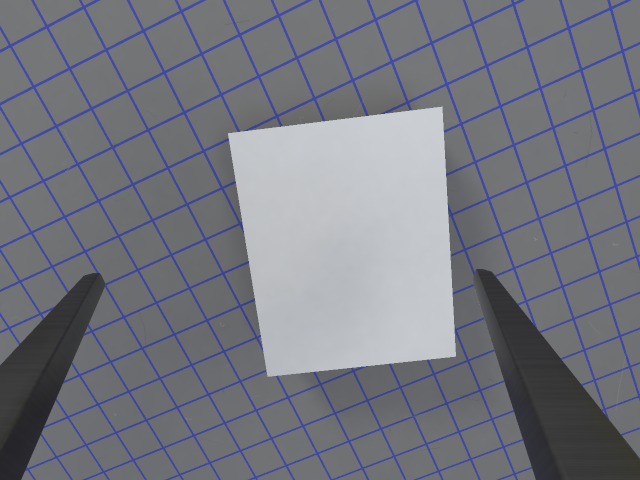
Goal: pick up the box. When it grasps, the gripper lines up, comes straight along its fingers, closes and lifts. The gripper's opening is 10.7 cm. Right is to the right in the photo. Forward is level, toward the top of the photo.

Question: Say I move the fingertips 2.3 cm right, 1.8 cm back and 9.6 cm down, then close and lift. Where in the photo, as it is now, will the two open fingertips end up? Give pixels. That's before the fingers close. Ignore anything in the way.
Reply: (243, 253) and (452, 251)

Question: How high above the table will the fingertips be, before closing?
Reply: 2.9 cm

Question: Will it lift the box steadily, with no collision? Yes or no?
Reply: Yes

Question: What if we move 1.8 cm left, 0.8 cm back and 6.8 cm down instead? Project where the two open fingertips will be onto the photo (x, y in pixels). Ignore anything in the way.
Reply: (139, 248) and (378, 245)

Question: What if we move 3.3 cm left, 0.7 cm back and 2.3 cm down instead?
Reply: (42, 275) and (352, 272)
